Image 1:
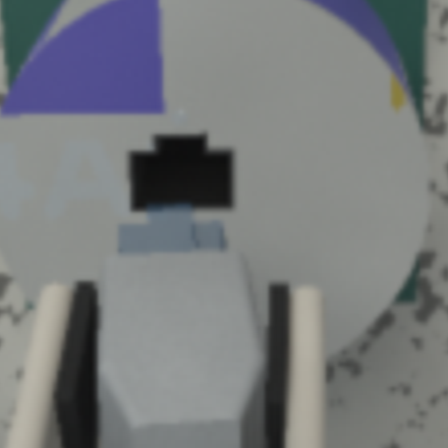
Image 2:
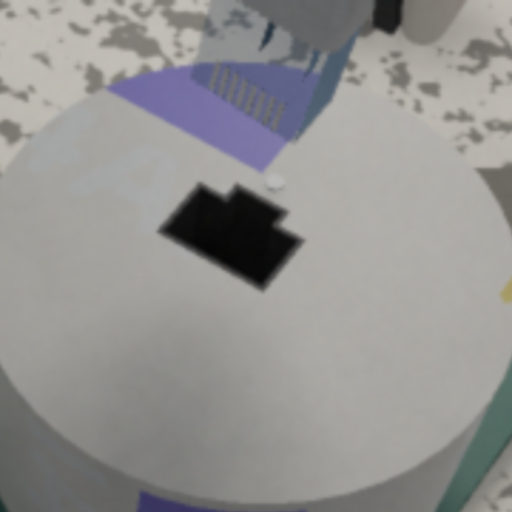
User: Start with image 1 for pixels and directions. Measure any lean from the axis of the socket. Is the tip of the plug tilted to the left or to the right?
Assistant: The tip is tilted to the left.
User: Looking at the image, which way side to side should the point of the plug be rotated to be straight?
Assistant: Right
